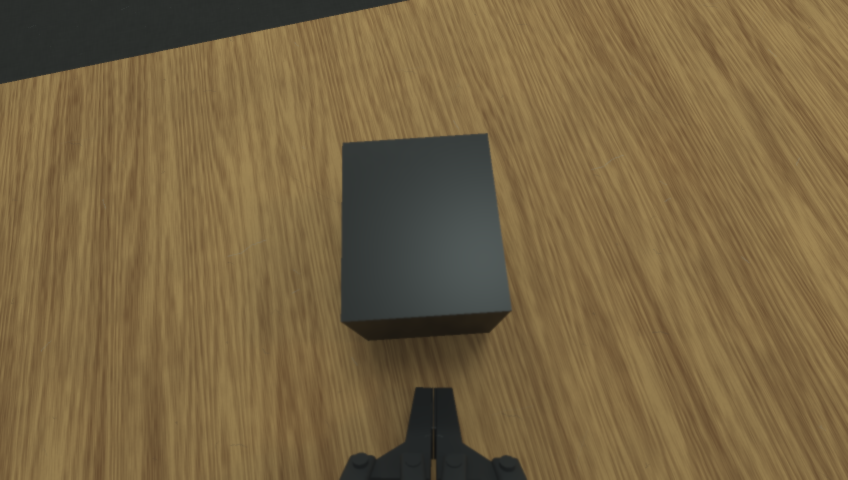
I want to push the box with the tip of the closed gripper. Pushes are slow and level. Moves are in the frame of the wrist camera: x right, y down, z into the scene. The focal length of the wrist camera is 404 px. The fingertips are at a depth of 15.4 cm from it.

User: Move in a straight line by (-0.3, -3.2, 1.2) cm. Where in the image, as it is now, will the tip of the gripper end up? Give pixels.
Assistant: (426, 311)

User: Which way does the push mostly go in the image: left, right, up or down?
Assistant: up

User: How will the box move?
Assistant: It slides along with almost no turn.
